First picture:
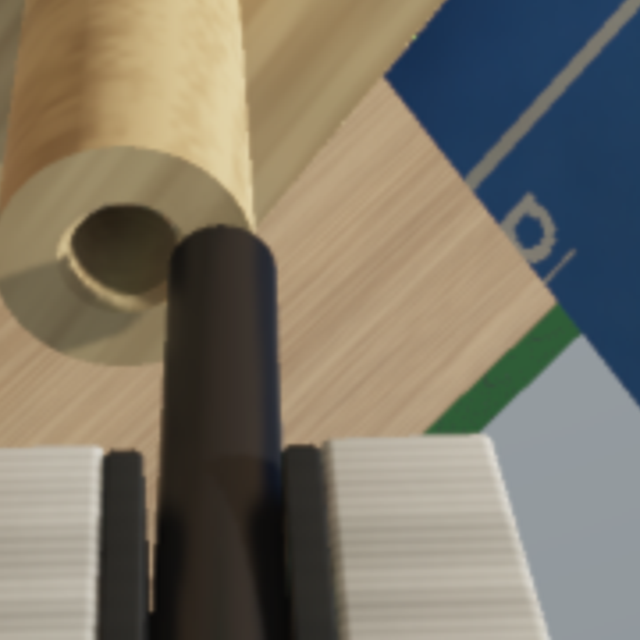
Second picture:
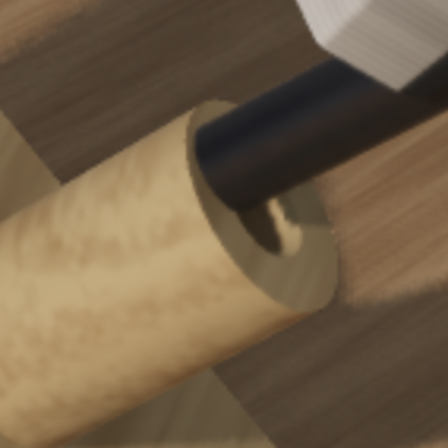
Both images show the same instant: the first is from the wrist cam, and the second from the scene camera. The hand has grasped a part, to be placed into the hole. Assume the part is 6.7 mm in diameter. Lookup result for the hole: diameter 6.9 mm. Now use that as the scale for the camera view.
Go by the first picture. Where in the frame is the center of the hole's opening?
(123, 258)
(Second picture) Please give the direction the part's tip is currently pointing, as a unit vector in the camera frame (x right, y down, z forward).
[-0.70, 0.41, 0.59]
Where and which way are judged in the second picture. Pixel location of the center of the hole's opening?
(262, 205)
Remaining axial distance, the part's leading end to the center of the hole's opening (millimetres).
1 mm
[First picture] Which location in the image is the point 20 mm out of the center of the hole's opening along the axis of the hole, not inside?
(113, 558)
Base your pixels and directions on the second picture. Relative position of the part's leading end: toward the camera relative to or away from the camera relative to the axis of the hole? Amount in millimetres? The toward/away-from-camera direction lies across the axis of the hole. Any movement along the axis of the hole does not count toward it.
toward, 5 mm
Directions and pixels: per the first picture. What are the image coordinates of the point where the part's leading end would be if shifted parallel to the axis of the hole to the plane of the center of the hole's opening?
(222, 253)
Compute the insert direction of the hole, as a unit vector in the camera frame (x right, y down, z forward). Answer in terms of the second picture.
[-0.67, 0.44, 0.60]
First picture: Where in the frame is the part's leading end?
(222, 271)
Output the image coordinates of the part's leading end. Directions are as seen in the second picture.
(224, 168)
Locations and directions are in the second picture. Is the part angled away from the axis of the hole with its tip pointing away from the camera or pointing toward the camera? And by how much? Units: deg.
toward, 1.1°
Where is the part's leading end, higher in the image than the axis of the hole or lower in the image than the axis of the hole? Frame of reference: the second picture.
higher
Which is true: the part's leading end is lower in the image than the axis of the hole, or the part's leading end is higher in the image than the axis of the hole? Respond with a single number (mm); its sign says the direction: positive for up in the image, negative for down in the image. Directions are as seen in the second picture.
3
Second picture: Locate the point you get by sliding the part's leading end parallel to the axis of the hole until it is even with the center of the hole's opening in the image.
(207, 178)
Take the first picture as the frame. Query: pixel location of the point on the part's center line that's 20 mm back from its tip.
(219, 573)
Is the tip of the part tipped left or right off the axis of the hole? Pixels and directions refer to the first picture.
right
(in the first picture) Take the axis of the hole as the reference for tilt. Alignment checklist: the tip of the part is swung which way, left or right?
right
